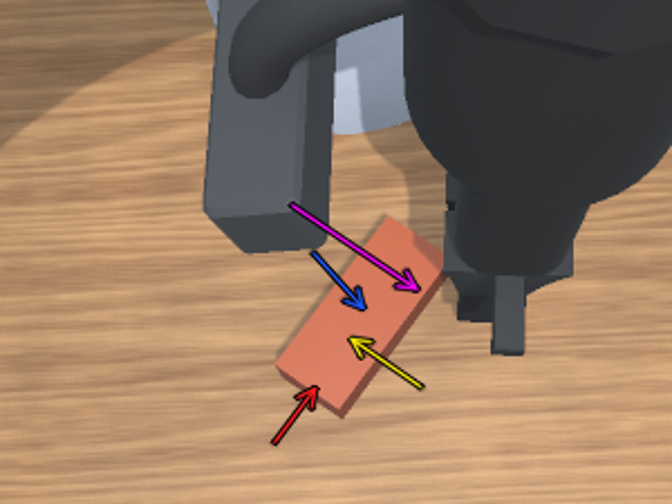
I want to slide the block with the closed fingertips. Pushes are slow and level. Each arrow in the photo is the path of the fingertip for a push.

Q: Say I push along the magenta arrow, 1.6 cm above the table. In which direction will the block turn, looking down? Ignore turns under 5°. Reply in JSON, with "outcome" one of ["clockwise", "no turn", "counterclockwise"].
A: {"outcome": "clockwise"}
